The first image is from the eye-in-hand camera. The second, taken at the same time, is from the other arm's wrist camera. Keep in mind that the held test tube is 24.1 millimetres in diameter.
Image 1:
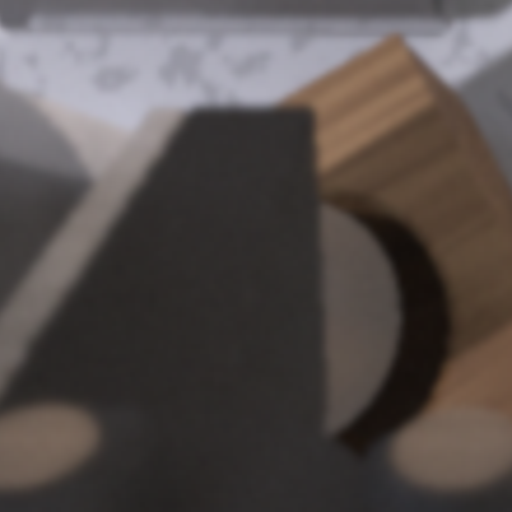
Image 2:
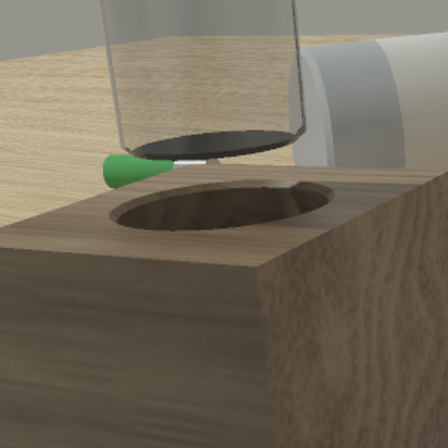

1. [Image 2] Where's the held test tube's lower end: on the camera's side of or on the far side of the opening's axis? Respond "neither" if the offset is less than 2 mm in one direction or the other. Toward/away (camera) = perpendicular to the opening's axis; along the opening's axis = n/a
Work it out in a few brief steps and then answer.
Tip at (214, 144), opening at (222, 203)
Gap along the axis ≈ 7.1 mm
Pushed straight in, it lands at (221, 199)
Its miss has a component of 3.9 px away from the camera
Scale that way ≈ 1.56 px/mm
Offset = 3.9 / 1.56 = 2.5 mm
Answer: Far side
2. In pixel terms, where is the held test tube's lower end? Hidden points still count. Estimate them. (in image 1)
(283, 322)
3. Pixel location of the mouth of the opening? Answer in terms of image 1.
(319, 332)
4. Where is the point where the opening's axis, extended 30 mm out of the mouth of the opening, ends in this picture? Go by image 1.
(251, 330)
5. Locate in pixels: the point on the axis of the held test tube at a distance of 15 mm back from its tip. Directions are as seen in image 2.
(200, 22)
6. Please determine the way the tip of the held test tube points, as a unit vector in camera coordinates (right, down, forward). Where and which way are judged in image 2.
[0.07, 0.92, 0.39]
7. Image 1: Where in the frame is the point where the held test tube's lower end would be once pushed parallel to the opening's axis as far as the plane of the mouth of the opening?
(298, 323)
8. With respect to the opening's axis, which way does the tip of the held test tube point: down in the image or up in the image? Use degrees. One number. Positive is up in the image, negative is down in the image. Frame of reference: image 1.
0
